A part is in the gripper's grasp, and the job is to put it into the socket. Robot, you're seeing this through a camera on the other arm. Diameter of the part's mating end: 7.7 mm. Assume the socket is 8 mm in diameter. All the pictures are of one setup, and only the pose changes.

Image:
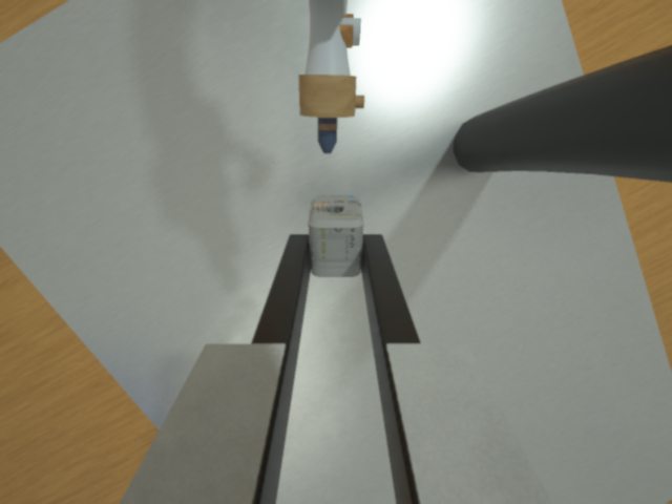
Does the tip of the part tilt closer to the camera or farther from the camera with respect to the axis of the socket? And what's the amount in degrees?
Closer, 7°

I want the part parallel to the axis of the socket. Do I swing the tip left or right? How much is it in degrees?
Right, 1°

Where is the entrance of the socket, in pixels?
(335, 209)

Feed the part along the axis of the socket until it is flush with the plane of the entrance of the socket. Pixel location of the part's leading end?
(328, 210)

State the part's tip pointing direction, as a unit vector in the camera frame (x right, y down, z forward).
[-0.02, 0.88, 0.48]

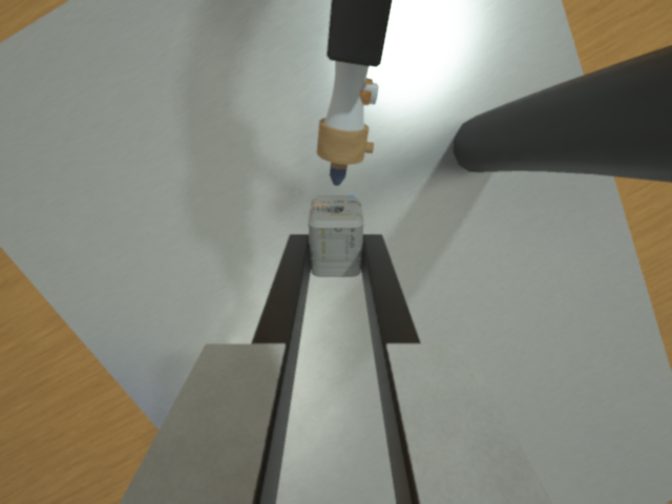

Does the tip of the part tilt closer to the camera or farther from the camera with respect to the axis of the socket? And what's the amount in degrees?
Farther, 2°

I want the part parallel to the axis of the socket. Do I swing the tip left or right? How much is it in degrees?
Right, 7°

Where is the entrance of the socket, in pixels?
(335, 209)

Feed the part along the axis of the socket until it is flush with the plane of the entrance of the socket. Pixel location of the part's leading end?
(336, 199)

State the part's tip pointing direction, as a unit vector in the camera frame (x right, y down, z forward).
[-0.12, 0.79, 0.61]

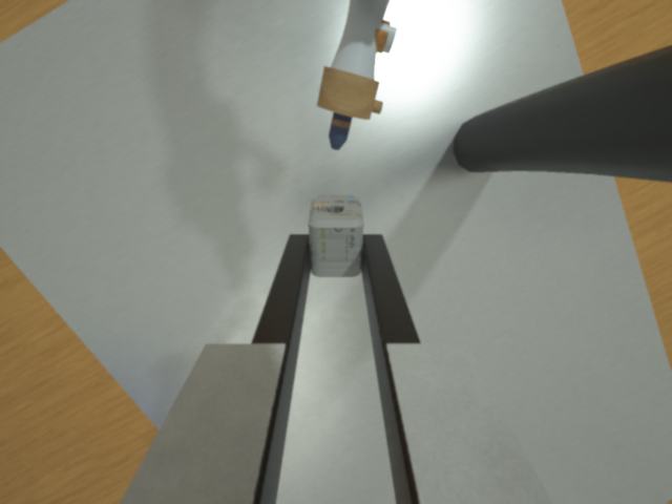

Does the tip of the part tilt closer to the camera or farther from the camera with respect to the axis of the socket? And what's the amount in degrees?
Closer, 6°

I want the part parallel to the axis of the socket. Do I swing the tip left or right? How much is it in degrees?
Right, 14°

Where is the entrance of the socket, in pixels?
(335, 209)

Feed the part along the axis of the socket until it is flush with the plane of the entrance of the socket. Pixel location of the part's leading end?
(335, 209)

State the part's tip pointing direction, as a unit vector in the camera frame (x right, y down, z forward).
[-0.23, 0.85, 0.48]

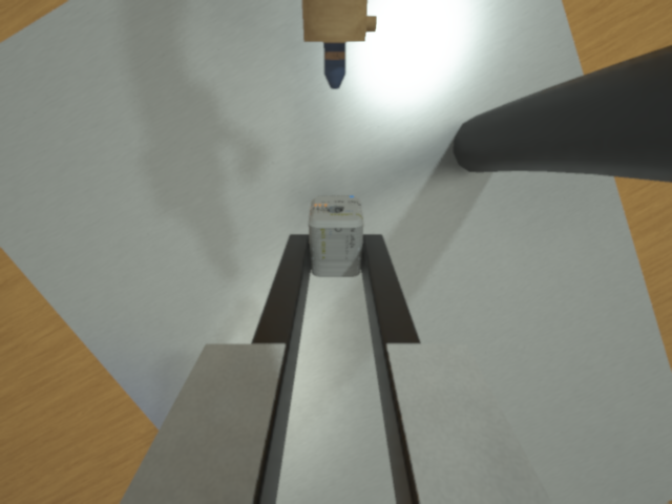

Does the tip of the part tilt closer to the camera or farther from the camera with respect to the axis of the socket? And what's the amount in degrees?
0°

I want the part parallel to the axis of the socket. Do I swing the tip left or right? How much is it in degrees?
0°

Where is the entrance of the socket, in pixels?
(335, 209)

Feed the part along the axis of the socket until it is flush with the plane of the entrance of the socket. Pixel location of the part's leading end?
(335, 209)

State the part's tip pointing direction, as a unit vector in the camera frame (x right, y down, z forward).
[0.00, 0.81, 0.58]

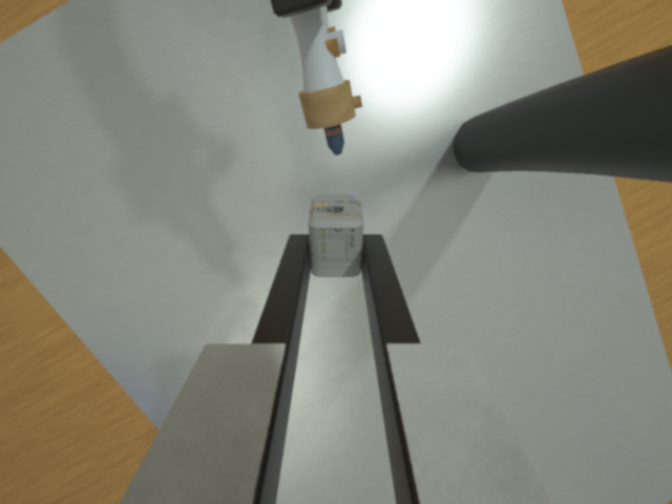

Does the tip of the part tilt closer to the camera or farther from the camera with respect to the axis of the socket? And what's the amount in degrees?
Closer, 1°

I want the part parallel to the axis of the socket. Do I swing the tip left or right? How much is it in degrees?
Left, 12°

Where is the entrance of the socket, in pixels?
(335, 209)

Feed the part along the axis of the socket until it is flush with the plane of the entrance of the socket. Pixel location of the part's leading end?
(338, 199)

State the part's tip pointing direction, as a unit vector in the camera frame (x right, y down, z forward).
[0.21, 0.81, 0.55]

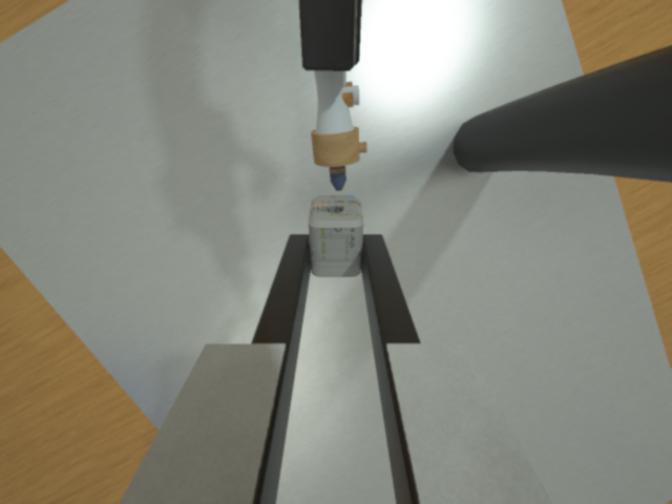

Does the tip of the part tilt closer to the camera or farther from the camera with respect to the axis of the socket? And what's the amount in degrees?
Closer, 4°

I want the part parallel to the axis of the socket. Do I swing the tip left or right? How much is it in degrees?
Left, 4°

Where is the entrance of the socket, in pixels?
(335, 209)

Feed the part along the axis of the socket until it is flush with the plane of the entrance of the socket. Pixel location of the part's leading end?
(338, 198)

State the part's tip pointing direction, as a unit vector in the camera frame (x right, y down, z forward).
[0.07, 0.85, 0.51]

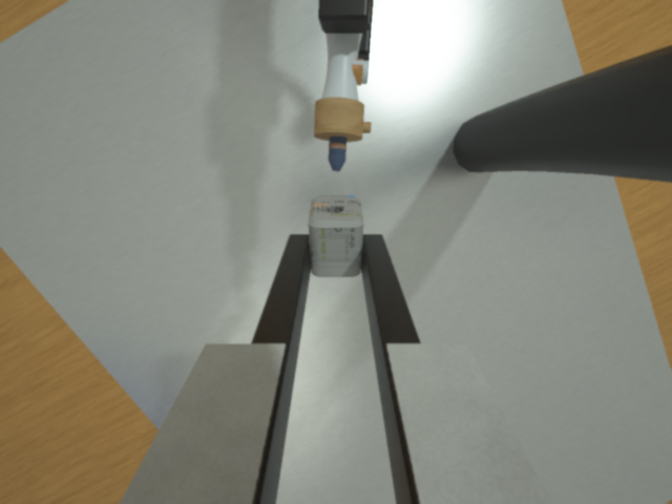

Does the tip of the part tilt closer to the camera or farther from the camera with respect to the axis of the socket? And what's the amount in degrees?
Closer, 25°

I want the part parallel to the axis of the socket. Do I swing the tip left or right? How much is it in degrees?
Right, 3°

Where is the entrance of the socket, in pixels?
(335, 209)

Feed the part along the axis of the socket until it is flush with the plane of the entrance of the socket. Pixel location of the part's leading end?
(336, 204)

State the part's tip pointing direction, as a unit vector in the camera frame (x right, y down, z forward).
[-0.06, 0.98, 0.18]
